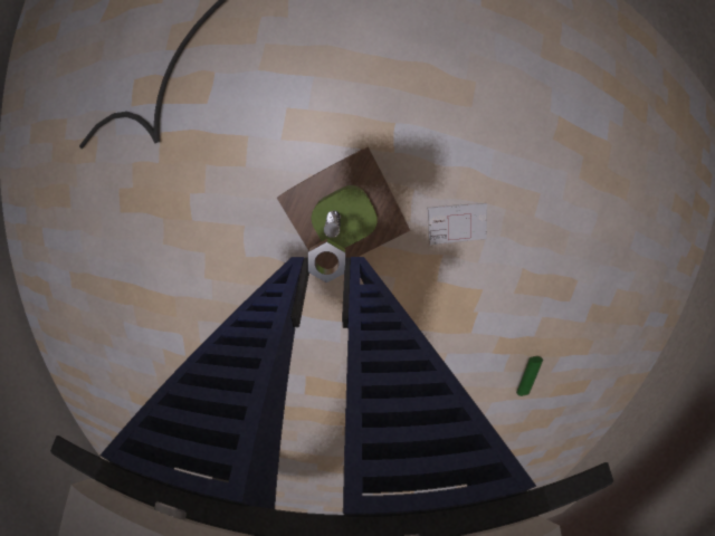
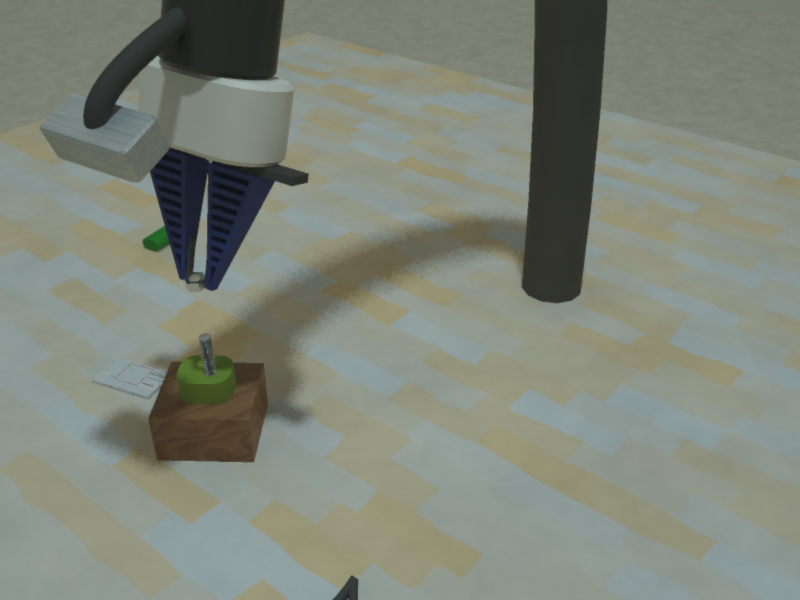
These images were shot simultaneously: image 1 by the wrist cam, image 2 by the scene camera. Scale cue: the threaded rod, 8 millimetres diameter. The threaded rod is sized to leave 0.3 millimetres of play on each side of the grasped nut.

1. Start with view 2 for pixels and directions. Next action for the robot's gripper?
Swing the grasped nut's back end 4° right and 3° farther from the camera, pivoting on its leading end. Then push it straight on.

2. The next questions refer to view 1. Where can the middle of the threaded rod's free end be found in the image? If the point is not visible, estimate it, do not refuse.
(331, 230)

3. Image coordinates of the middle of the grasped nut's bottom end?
(327, 257)

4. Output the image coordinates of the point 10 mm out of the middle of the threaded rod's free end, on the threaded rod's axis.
(330, 235)

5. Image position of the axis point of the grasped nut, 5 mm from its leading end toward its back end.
(326, 261)

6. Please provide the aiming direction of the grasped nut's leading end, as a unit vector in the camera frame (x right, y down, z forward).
[-0.06, -0.30, 0.95]

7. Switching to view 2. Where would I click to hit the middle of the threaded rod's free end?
(204, 336)

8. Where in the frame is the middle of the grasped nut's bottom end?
(196, 286)

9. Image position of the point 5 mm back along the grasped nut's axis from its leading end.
(195, 280)

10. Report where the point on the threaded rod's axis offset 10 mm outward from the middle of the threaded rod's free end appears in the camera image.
(202, 324)

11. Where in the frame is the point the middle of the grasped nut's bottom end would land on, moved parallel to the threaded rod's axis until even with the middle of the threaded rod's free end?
(204, 336)

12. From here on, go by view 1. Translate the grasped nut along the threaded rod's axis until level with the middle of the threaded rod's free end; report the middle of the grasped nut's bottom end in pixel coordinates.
(332, 230)

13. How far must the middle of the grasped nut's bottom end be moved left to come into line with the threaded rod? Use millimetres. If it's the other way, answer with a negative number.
0.2
